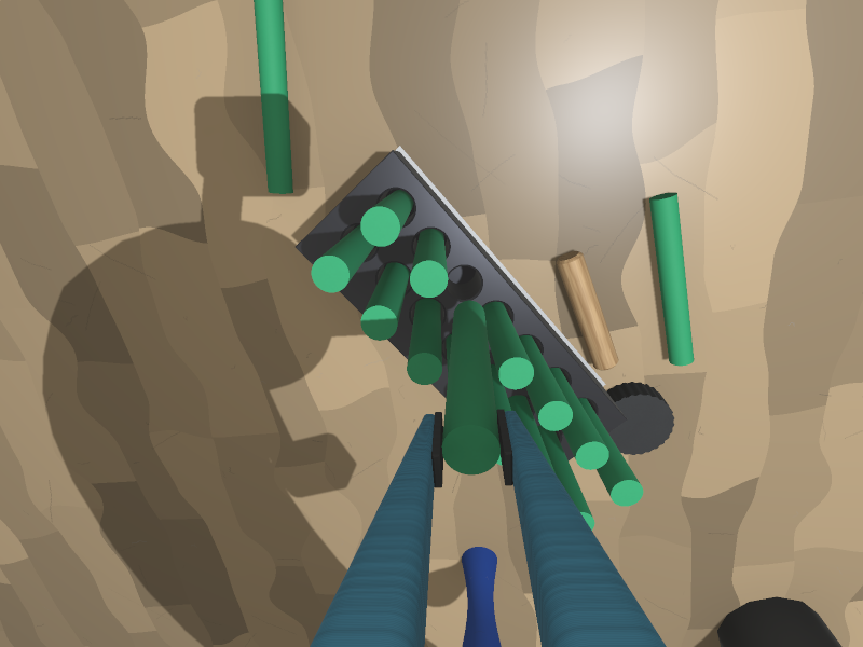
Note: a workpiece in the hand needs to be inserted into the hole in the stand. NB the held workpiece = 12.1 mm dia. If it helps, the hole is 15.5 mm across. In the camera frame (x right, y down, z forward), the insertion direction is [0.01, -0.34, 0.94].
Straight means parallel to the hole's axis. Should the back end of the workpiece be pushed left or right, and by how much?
Right, 3°
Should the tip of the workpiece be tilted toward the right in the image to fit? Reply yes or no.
no
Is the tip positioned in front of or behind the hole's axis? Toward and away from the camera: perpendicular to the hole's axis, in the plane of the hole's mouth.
behind
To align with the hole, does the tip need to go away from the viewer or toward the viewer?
toward
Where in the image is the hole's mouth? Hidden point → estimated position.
(464, 283)
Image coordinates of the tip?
(469, 315)
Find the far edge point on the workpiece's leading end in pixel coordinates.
(472, 329)
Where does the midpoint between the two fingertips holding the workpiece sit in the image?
(470, 424)
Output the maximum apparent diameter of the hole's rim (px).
35
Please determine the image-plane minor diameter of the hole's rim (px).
33
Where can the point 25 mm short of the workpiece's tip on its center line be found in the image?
(469, 338)
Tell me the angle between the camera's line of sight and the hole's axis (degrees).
14
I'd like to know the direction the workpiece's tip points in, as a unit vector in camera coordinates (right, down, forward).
[0.07, -0.34, 0.94]
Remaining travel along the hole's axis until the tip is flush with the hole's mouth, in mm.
Can't tell exactly when looking along the axis: roughly 25 to 47 mm. A look from the side would help.
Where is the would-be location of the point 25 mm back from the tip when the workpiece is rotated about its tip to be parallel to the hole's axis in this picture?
(474, 338)
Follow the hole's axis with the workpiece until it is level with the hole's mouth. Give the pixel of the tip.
(464, 292)
